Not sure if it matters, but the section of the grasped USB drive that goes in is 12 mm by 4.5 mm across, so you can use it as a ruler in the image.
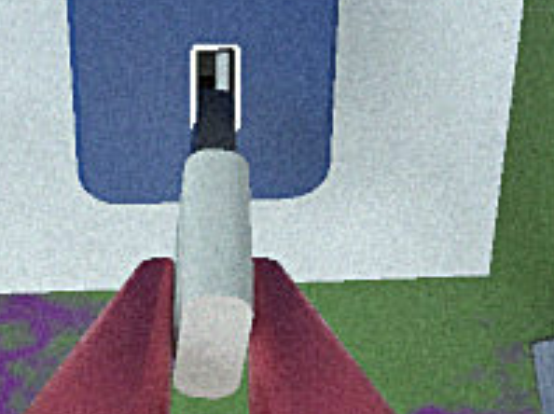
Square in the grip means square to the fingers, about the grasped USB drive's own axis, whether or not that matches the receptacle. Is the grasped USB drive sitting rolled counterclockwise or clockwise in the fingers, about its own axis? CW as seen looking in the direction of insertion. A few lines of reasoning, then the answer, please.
Across its tip, its midline runs from [193, 124] to [229, 127]
Square in the fingers, that would run from [193, 125] to [230, 125]
So it's rolled about 6° clockwise
Final answer: Clockwise

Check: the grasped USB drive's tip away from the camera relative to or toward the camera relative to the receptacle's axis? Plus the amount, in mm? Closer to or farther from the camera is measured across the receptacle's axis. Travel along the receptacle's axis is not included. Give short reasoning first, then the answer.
Tip at [211, 125], receptacle at [215, 89]
Gap along the axis ≈ 6.6 mm
Pushed straight in, it lands at [208, 93]
Its miss has a component of 3.6 px away from the camera
Scale that way ≈ 6.54 px/mm
Offset = 3.6 / 6.54 = 0.6 mm
Final answer: Away, 0.6 mm

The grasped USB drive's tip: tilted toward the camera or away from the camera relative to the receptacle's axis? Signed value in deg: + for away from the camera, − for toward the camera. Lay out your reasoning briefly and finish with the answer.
If it were straight, the grasped USB drive would be seen about 37° from end-on
It's seen about 43° from end-on
Its rear end leans 43 - 37 = 6° away from the camera, so its tip points toward the camera
Final answer: -6

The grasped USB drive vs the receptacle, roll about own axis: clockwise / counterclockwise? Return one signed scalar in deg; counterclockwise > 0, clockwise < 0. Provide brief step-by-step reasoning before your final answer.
Across its tip, its midline runs from [193, 124] to [229, 127]
Matched to the receptacle, that would run from [193, 125] to [230, 125]
So it's rolled about 6° clockwise
Final answer: -6

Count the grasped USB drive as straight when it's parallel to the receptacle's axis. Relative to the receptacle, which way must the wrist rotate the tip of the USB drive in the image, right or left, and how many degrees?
Left, 3 degrees

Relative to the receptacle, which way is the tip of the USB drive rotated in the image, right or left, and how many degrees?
Right, 3 degrees
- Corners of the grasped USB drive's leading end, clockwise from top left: [198, 86], [235, 89], [224, 163], [188, 160]
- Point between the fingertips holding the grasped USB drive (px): [209, 270]
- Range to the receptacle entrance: 15.6 cm
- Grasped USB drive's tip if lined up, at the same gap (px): [218, 121]
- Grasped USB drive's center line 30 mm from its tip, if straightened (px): [226, 310]
